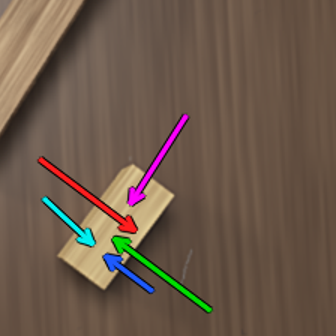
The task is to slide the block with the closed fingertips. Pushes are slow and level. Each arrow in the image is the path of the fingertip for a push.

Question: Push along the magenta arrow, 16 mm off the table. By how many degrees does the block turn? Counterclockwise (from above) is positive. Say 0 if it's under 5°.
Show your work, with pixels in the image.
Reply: The push goes from [185, 116] to [131, 202].
In the image, it goes mostly down.
The center of mass is at [113, 227].
The push's line passes through the center of mass.
Pushing down, through the center of mass, slides it with almost no turn.
Answer: 0
